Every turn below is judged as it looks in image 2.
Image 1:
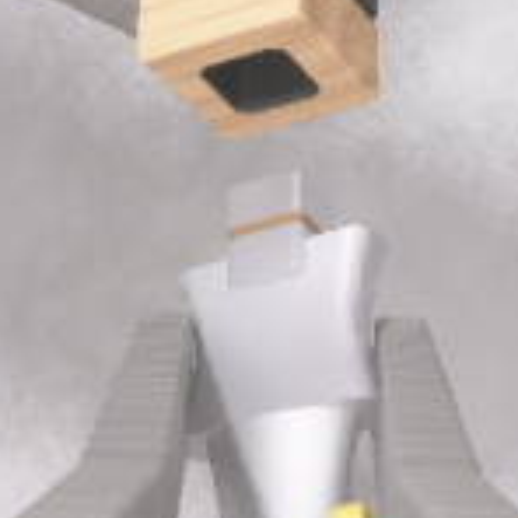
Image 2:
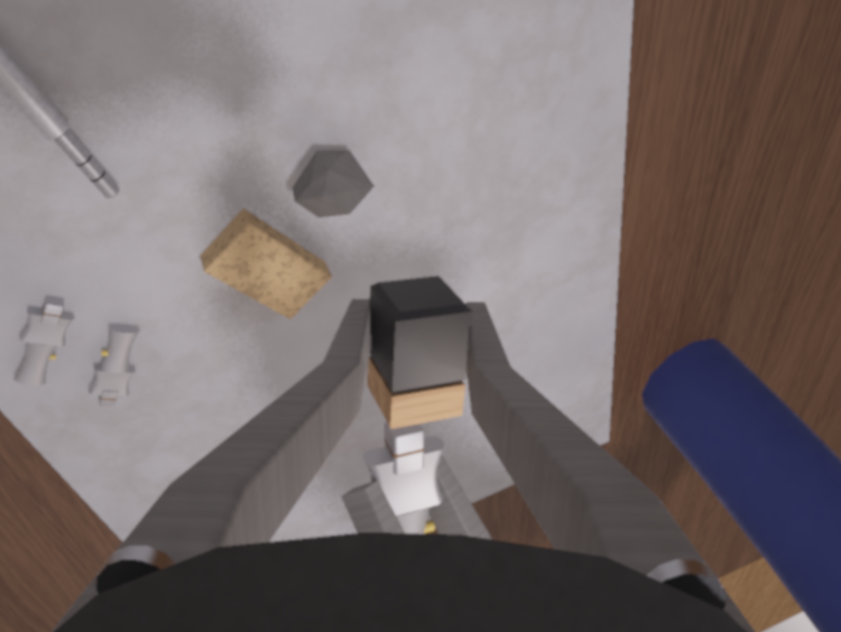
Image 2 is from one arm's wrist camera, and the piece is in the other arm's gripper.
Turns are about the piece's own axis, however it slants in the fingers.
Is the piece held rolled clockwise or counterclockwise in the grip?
Clockwise
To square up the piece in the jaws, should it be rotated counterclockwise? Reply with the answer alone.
Yes
